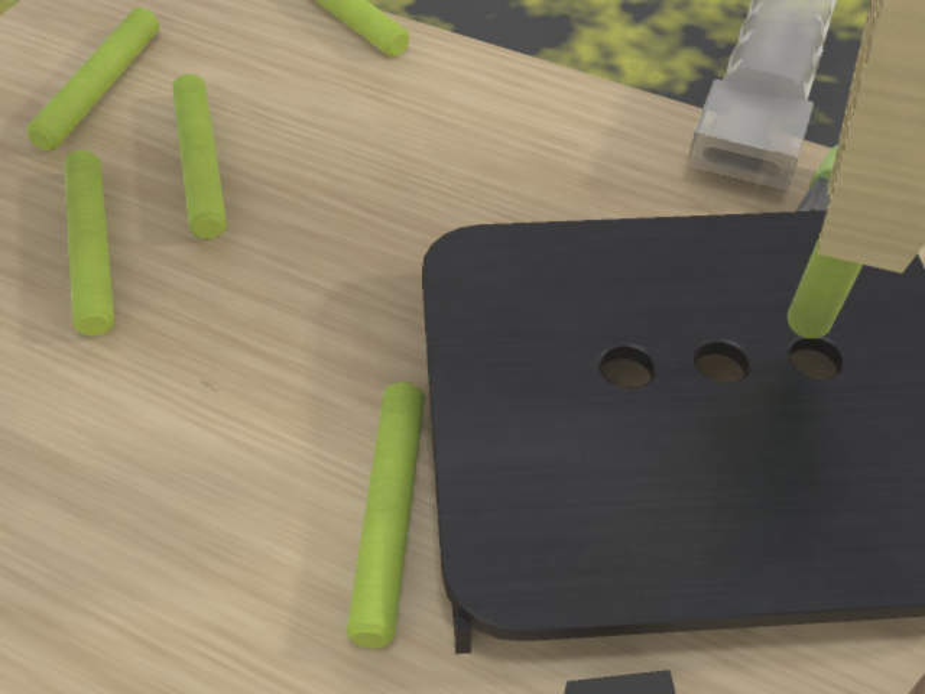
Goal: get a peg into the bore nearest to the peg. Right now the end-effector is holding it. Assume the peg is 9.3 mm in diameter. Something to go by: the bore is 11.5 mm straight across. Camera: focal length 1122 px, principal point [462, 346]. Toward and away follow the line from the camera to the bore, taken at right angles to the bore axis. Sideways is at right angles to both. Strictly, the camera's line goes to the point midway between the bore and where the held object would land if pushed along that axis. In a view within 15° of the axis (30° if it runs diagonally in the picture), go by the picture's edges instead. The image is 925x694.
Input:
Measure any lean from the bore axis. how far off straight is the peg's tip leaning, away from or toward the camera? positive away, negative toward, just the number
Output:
+16°

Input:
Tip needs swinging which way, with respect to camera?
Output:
Toward the camera.

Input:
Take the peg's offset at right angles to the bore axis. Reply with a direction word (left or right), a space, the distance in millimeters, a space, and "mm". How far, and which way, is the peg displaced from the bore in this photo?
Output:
left 4.2 mm

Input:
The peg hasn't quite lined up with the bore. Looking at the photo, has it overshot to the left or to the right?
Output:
It has overshot to the left.

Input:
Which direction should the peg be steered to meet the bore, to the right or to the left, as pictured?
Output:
It should be steered to the right.
